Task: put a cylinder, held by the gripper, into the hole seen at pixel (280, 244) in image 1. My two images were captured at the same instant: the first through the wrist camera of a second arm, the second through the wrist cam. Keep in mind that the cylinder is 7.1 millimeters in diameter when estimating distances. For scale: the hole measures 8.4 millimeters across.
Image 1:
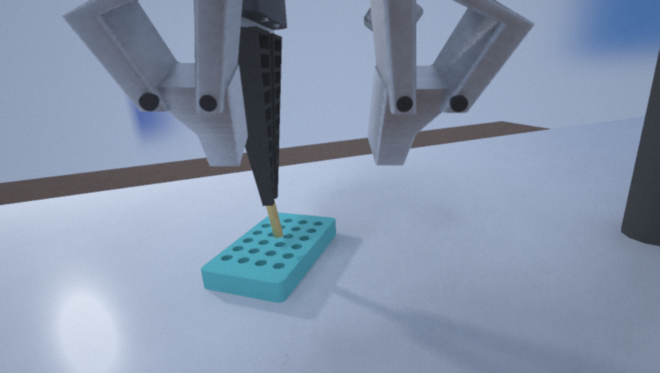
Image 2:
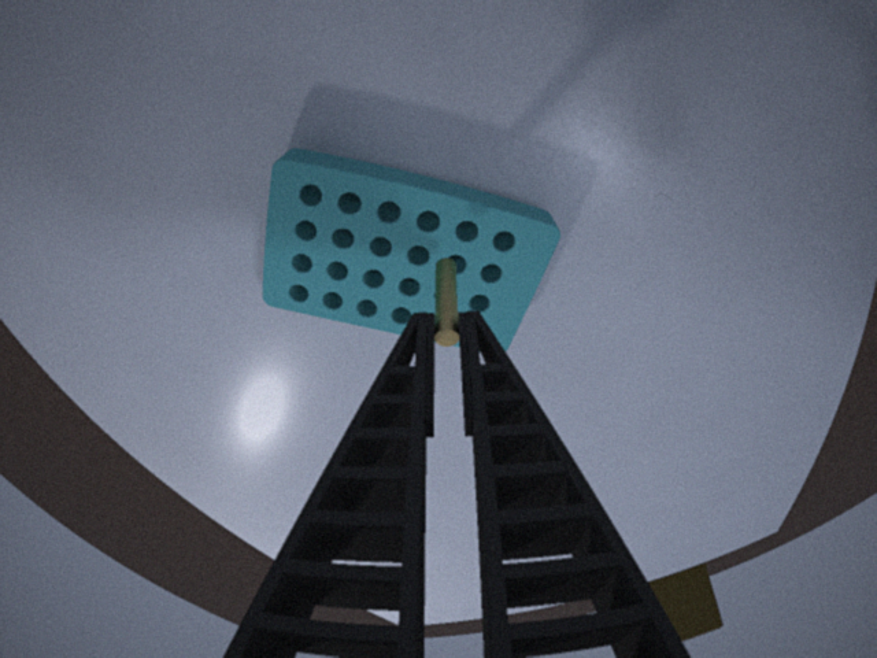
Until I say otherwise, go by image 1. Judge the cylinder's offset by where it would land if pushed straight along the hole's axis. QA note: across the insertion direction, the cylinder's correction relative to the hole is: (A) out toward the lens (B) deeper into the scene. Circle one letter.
B

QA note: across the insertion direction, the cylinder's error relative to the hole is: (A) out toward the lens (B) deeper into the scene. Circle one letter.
A

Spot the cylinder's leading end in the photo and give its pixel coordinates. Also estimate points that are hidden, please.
(278, 235)

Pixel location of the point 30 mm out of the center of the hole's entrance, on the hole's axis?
(276, 208)

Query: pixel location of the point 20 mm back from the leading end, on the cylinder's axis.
(272, 211)

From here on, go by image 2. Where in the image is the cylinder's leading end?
(445, 266)

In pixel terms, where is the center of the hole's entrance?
(418, 255)

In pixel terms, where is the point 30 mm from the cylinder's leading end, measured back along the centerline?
(446, 328)

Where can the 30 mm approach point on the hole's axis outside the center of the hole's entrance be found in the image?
(414, 301)

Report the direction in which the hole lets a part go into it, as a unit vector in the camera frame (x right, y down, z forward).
[0.00, -0.61, 0.79]

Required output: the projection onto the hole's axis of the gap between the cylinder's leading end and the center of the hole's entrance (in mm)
12.0 mm

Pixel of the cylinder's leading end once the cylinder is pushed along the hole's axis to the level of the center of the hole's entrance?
(445, 250)

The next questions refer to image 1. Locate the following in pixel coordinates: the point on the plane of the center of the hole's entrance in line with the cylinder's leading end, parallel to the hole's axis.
(280, 250)

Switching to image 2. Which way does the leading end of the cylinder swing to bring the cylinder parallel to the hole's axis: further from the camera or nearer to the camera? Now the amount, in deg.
Further, 7.8°

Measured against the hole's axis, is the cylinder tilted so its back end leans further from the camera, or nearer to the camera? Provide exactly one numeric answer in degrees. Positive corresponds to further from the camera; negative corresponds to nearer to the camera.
7.8
